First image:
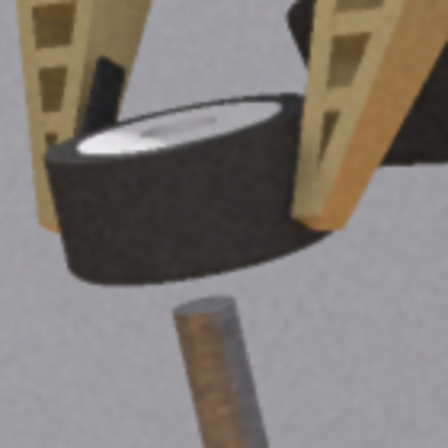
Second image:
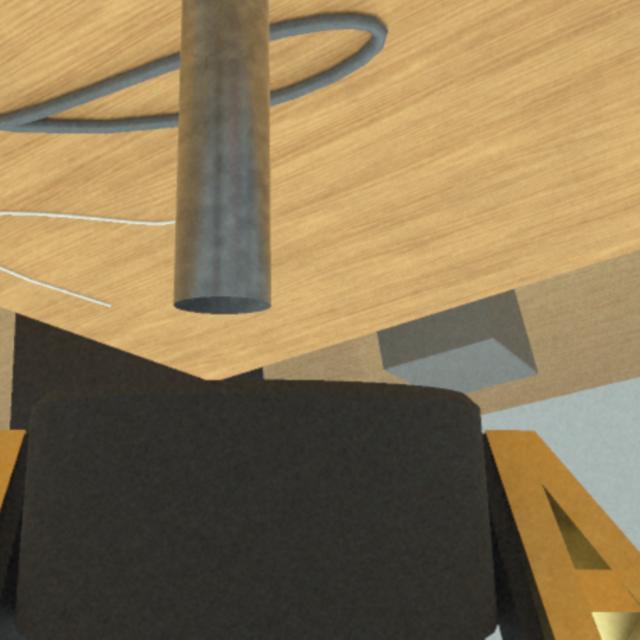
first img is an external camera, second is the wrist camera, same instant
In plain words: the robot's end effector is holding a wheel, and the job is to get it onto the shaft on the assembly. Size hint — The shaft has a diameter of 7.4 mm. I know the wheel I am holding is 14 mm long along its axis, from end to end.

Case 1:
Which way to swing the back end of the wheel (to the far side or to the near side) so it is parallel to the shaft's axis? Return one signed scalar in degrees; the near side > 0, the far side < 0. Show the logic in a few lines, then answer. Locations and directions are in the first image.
Leading end at [205, 247]
10 mm back along its center line: [186, 162]
If it were straight, that would be at [185, 162]
The difference has a component of 0.1 px to the far side
At about 1.53 px/mm, that's 0.1 / 1.53 = 0.1 mm
Its back end leans asin(0.1 / 10) = 1° that way, so its leading end points to the near side
So: +1
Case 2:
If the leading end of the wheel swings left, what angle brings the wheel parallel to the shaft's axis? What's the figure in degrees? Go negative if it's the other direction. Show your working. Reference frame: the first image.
Leading end at [205, 247]
10 mm back along its center line: [186, 162]
If it were straight, that would be at [185, 162]
The difference has a component of 0.4 px right
At about 8.89 px/mm, that's 0.4 / 8.89 = 0.0 mm
Its back end leans asin(0.0 / 10) = 0° that way
So: 0
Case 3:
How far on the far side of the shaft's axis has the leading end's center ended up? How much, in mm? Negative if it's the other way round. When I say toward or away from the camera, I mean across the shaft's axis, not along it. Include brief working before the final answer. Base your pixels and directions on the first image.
The first image: leading end at [205, 247], shaft at [203, 305]
The second image: leading end at [255, 400], shaft at [222, 305]
Let g be the gap along the axis, d the offset away from the first image's camera, and s the offset to the right in the first image
s ≈ 1.7 mm
In the first image it looks 6.3 mm out along the axis: 0.97 g + 0.24 d = 6.3
In the second image it looks 2.5 mm across the axis (right is positive): -0.69 d + 0.72 s = 2.5
Solving: g = 7.0 mm, d = -1.8 mm
So: -1.8
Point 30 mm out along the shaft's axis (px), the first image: [145, 51]
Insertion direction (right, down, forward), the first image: [0.23, 0.97, 0.03]
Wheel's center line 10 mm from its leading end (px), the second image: [255, 547]
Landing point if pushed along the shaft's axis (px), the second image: [255, 306]
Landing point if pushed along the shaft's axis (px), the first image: [218, 306]
